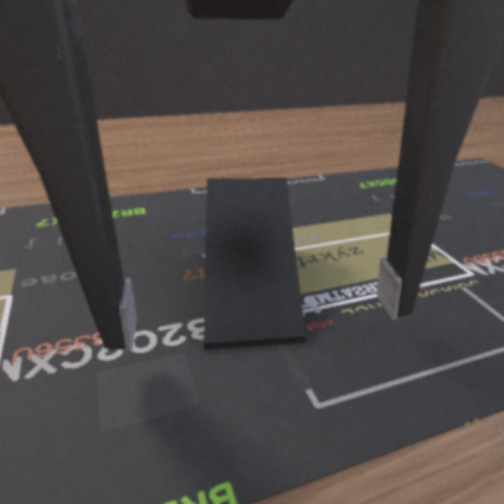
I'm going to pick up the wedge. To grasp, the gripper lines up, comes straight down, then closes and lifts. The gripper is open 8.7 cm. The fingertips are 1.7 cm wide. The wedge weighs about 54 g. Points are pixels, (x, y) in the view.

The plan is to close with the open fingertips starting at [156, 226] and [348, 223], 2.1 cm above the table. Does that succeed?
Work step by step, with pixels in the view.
Way in: clear.
The fingers overlap it by 1.3 cm from their tips.
Width at the pads: 3.6 cm
Once gripped, the pads press on it head-on.
Weight: about 54 g
Center of mass: [250, 251], 1.0 cm horizontally from the middle of where it's gripped
The pads can hold that.
Answer: Yes
